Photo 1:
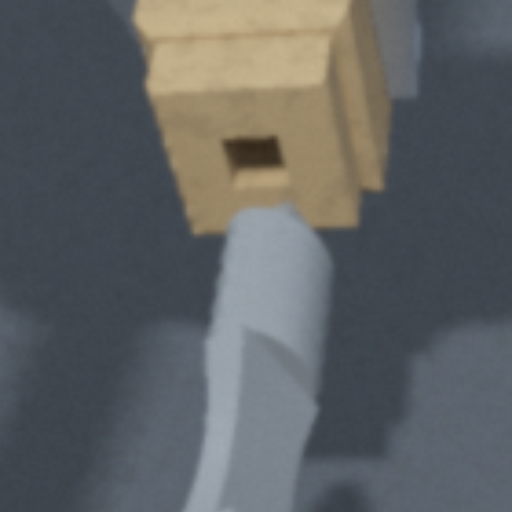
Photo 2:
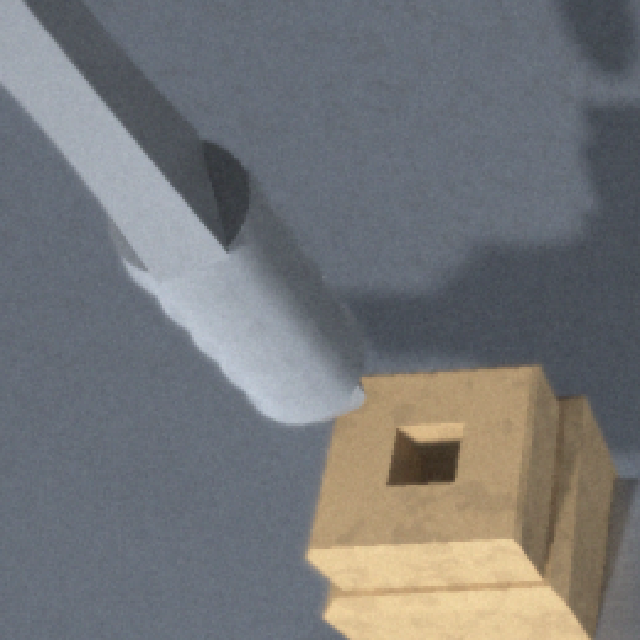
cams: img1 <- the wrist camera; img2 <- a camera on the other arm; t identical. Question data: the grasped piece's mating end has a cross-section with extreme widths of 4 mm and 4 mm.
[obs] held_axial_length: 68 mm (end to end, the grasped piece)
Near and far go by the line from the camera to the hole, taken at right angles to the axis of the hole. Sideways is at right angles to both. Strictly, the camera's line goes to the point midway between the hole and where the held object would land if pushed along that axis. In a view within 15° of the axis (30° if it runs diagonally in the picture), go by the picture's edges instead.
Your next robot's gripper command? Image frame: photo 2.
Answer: Twist the grasped piece 24 degrees clockwise, as seen from its tail end. Move the grasped piece 2 mm right and 2 mm toward the camera. Then guide it straight in.
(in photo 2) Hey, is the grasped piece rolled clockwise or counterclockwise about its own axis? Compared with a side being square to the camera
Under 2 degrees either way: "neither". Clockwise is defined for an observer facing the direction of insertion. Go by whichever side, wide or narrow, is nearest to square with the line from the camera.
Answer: clockwise
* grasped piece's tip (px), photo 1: (286, 216)
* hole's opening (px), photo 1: (255, 162)
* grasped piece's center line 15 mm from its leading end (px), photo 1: (266, 352)
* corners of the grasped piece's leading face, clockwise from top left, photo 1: (267, 211), (290, 200), (306, 221), (283, 231)
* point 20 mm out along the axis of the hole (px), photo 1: (226, 337)
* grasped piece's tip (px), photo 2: (338, 401)
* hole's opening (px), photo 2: (425, 454)
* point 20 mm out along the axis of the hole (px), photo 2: (279, 256)
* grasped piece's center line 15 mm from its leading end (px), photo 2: (205, 236)
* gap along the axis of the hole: 6 mm
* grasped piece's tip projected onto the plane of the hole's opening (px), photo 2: (380, 452)
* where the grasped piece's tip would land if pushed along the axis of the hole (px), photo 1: (294, 163)
